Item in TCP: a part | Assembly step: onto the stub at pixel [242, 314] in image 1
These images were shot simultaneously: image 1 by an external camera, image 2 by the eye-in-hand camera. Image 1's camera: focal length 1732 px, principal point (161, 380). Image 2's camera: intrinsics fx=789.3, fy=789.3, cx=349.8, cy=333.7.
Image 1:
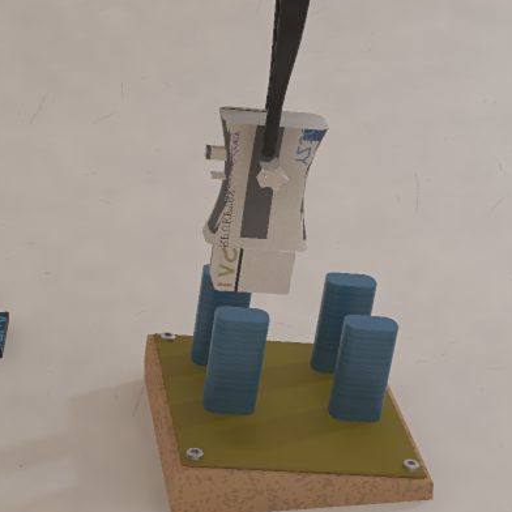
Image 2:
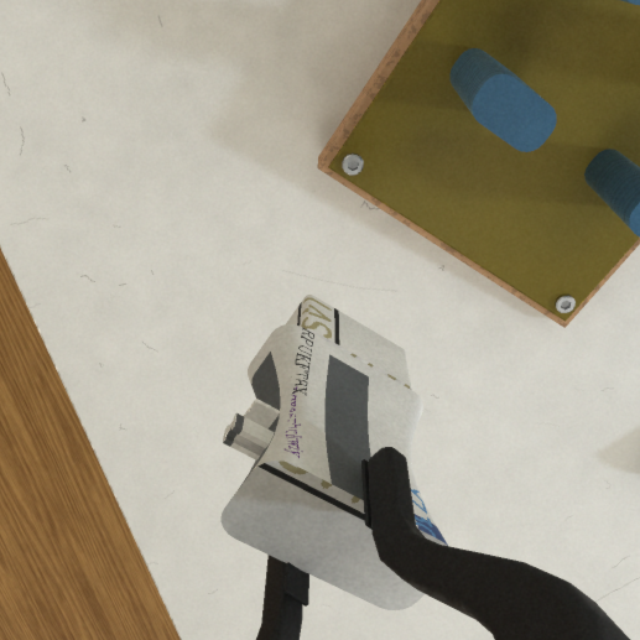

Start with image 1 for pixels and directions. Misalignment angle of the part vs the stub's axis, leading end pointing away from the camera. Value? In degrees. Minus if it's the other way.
0

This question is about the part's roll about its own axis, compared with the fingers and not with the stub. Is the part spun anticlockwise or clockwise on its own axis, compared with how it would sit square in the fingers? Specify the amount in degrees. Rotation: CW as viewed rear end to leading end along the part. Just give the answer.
9° anticlockwise

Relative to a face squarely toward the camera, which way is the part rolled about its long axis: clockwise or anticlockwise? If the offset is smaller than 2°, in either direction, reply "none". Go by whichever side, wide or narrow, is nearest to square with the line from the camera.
Anticlockwise

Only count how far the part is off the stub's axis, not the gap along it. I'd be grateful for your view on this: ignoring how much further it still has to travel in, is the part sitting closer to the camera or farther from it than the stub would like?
closer

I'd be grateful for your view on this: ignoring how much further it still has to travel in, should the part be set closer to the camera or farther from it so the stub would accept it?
farther
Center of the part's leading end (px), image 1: (248, 282)
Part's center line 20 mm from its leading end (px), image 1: (256, 230)
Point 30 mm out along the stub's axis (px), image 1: (253, 245)
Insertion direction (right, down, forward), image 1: [-0.12, 0.88, 0.46]
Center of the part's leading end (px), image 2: (336, 352)
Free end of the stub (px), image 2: (514, 113)
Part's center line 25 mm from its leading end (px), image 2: (337, 412)
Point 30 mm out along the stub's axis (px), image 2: (543, 144)
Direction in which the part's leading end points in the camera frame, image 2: [-0.02, -0.46, 0.89]
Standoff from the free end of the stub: 41.8 mm
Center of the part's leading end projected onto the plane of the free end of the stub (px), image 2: (335, 277)
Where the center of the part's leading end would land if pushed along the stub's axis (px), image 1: (232, 385)

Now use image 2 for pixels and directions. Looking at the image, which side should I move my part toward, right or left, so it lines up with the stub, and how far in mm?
Right, 56.8 mm

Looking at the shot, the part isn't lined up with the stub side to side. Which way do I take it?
Right
